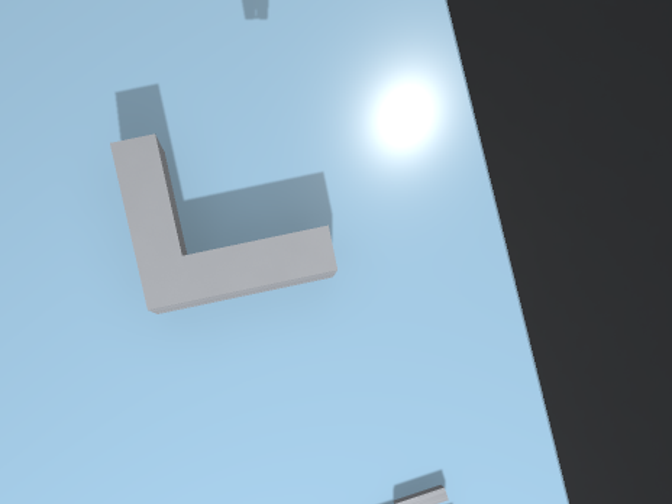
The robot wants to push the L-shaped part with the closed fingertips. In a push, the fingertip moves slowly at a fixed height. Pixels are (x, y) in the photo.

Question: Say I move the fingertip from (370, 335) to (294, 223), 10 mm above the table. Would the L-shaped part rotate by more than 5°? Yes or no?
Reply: Yes
